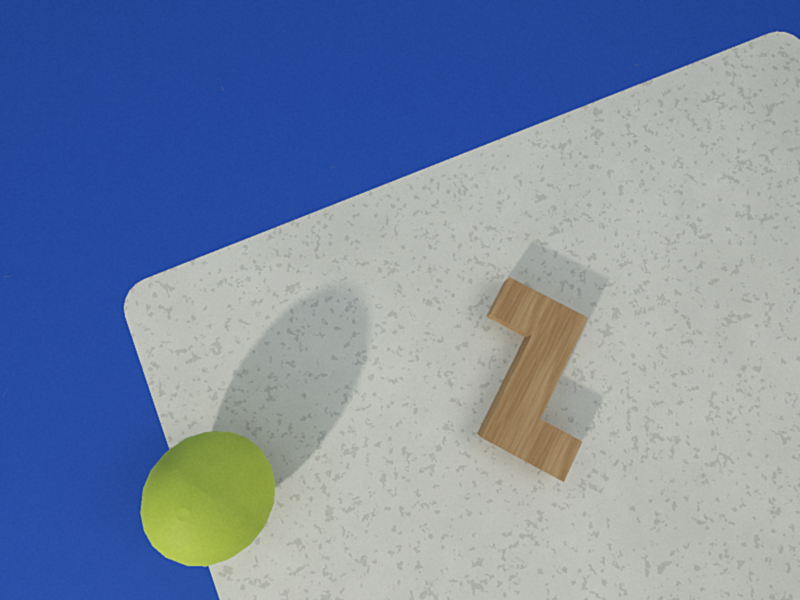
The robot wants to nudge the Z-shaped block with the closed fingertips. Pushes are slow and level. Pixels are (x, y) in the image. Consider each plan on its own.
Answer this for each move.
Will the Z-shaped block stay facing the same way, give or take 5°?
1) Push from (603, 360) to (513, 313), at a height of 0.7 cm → No.
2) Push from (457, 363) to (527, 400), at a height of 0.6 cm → No.
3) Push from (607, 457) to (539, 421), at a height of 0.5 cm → No.
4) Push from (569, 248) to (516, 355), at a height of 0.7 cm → No.
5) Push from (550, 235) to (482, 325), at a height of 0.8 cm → No.
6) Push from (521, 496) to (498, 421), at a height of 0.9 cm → No.
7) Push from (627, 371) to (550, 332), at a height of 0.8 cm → No.
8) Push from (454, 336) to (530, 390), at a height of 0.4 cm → No.
